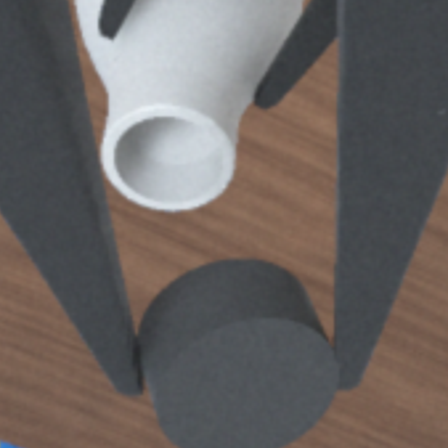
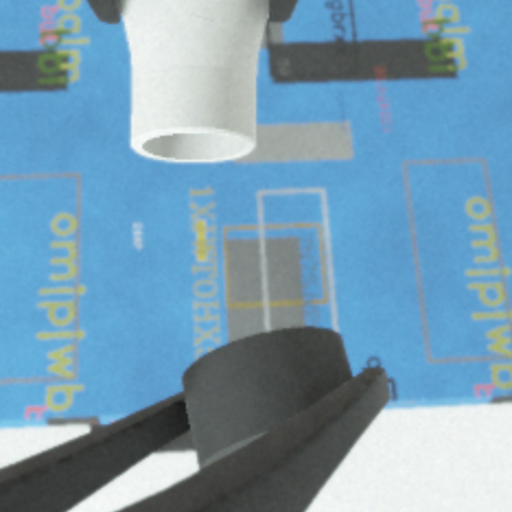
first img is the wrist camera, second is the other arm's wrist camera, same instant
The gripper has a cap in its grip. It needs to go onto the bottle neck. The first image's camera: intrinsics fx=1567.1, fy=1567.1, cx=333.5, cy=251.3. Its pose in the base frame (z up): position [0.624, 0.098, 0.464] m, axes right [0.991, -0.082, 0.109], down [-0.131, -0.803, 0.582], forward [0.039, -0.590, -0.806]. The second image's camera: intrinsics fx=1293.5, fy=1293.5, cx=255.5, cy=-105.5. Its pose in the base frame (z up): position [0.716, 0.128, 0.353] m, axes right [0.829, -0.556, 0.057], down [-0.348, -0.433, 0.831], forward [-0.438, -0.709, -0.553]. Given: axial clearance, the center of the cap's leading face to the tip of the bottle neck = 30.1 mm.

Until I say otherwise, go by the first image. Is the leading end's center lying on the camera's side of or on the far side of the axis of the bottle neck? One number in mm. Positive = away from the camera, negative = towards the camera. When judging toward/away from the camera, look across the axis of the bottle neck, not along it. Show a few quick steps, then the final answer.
The first image: leading end at [225, 329], bottle neck at [168, 160]
The second image: leading end at [262, 359], bottle neck at [193, 147]
Let g be the gap along the axis, d the offset away from the first image's camera, and s the offset to the right in the first image
s ≈ 9.8 mm
In the first image it looks 20.1 mm out along the axis: 0.62 g + 0.79 d - 0.03 s = 20.1
In the second image it looks 28.6 mm out along the axis: 0.97 g + 0.24 d - 0.11 s = 28.6
Solving: g = 30.0 mm, d = 2.2 mm
Final answer: 2.2

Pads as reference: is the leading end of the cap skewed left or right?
left

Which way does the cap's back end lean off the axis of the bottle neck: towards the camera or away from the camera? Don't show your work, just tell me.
towards

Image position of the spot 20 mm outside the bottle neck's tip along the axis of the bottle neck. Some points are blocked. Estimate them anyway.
[155, 254]

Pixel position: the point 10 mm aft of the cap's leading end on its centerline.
[244, 380]

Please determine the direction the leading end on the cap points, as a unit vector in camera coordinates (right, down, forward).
[-0.29, -0.59, 0.75]

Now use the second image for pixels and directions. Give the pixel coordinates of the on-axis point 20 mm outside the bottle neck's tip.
[191, 285]

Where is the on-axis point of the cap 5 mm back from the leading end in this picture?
[270, 395]

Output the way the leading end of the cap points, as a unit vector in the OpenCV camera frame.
[-0.23, -0.78, 0.58]

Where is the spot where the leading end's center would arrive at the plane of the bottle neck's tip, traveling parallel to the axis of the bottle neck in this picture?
[260, 144]

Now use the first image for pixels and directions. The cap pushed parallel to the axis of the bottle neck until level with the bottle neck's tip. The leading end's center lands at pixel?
[236, 181]

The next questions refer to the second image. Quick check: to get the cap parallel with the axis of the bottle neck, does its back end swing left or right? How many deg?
left, 13°

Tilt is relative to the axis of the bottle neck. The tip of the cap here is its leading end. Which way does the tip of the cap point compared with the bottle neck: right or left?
Left

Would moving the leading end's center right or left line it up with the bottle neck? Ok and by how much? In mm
left, 10.0 mm

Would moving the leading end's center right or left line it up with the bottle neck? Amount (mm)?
left, 10.0 mm
